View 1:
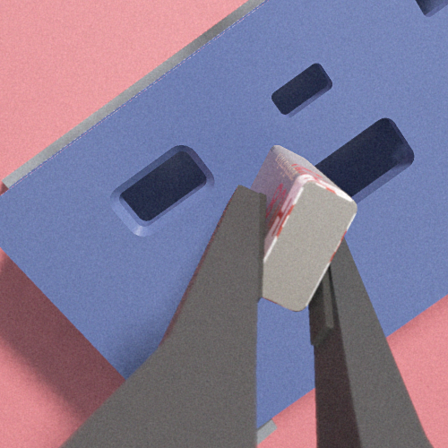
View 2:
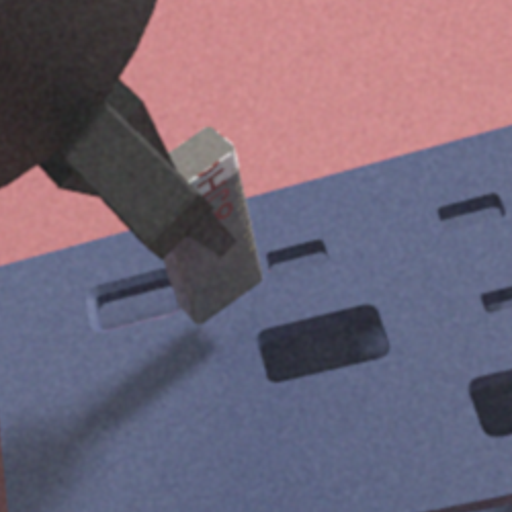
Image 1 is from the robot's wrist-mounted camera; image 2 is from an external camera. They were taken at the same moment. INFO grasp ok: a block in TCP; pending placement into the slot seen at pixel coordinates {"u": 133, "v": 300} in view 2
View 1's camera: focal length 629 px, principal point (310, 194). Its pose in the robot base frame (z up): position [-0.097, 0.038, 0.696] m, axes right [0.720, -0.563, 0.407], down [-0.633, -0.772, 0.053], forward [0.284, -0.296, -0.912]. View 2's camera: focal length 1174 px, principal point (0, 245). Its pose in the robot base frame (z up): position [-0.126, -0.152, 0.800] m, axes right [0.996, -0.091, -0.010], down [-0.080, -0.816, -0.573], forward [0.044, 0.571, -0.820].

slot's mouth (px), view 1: (162, 191)
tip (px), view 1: (272, 190)
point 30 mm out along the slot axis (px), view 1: (151, 227)
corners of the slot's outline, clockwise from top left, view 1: (114, 199), (183, 149), (210, 183), (142, 232)
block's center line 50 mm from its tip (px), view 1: (303, 246)
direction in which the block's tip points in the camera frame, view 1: [-0.16, -0.19, 0.97]
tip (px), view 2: (220, 290)
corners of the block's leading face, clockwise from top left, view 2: (174, 302), (240, 254), (266, 279), (198, 327)
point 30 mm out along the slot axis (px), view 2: (104, 242)
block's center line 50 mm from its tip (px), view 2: (185, 165)
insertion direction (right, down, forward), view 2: [0.33, 0.52, 0.79]
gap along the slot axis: 15 mm
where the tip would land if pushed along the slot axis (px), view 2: (230, 318)
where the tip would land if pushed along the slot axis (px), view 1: (267, 176)
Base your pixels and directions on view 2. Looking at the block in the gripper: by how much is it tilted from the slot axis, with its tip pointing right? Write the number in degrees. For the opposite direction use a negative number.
-3
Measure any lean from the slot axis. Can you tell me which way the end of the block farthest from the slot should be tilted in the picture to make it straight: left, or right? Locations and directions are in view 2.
Left
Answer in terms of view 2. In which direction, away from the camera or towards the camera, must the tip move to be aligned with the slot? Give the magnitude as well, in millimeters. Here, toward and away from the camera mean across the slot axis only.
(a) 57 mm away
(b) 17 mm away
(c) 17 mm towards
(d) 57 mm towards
b
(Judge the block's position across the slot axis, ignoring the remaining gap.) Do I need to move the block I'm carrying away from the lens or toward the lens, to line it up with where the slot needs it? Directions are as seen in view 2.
I need to move it away from the lens.
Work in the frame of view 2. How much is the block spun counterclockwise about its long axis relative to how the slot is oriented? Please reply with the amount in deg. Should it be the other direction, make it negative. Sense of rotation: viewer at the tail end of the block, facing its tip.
27
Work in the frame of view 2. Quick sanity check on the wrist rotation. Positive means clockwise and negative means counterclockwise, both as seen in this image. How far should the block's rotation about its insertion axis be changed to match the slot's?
27°
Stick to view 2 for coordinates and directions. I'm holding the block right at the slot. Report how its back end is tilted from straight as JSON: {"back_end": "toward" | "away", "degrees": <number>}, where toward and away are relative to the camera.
{"back_end": "away", "degrees": 2}
